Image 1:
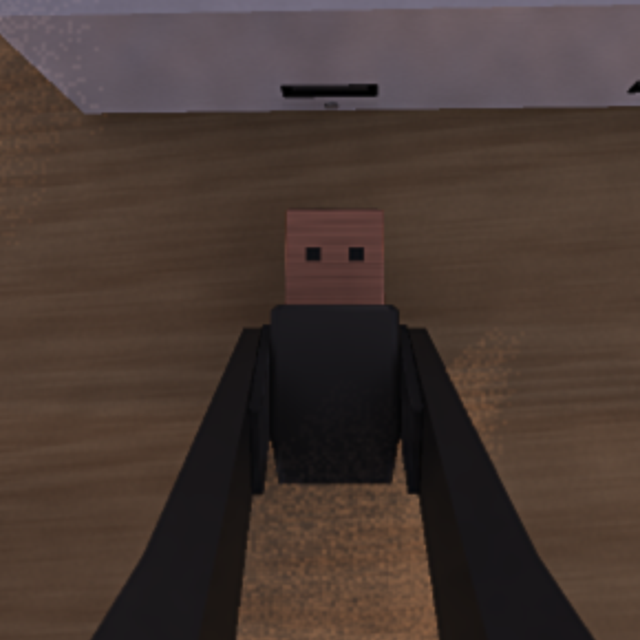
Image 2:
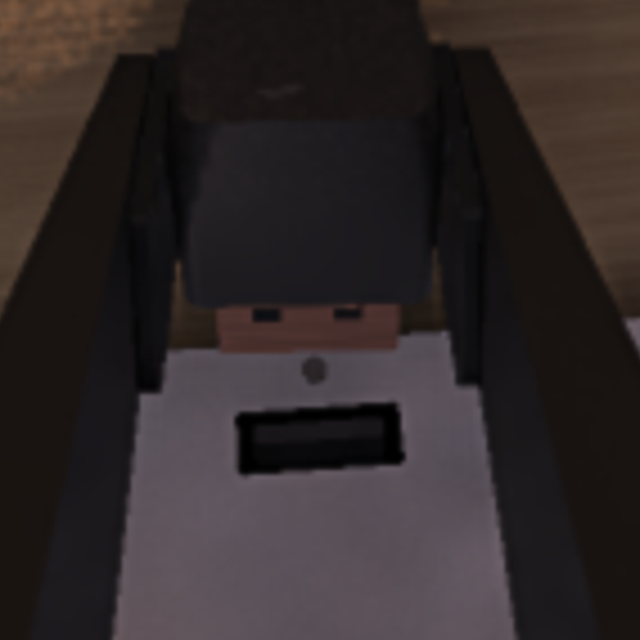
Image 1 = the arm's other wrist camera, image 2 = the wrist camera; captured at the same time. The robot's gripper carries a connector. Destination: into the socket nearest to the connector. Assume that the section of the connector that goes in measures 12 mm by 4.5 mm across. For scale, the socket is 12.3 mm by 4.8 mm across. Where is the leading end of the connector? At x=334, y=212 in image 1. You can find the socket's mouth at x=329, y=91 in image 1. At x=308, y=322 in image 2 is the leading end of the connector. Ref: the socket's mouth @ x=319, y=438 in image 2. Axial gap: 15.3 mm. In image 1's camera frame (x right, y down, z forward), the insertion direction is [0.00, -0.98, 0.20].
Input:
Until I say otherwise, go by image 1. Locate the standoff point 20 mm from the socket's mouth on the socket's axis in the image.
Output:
x=329, y=246
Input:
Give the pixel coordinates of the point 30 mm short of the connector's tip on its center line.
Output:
x=334, y=460
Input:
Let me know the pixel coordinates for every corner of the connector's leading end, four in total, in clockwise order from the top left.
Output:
x=286, y=208, x=383, y=208, x=381, y=215, x=287, y=215
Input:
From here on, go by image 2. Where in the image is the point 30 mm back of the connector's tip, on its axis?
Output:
x=303, y=76
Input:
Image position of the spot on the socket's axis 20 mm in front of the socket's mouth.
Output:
x=318, y=315
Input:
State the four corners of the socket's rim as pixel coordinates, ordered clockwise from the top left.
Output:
x=234, y=412, x=398, y=401, x=405, y=464, x=237, y=476
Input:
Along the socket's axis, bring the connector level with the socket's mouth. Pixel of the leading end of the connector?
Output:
x=309, y=414
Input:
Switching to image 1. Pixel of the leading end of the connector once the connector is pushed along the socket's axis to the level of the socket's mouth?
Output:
x=334, y=95
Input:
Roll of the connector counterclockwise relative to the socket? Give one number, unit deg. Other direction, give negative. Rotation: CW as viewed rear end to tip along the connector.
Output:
-3
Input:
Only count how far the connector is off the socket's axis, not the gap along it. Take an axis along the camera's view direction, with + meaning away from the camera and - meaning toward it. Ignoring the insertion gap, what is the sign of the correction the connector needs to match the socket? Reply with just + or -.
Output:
-
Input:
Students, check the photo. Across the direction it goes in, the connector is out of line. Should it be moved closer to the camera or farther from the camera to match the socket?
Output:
Closer
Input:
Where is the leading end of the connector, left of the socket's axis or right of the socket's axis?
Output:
right
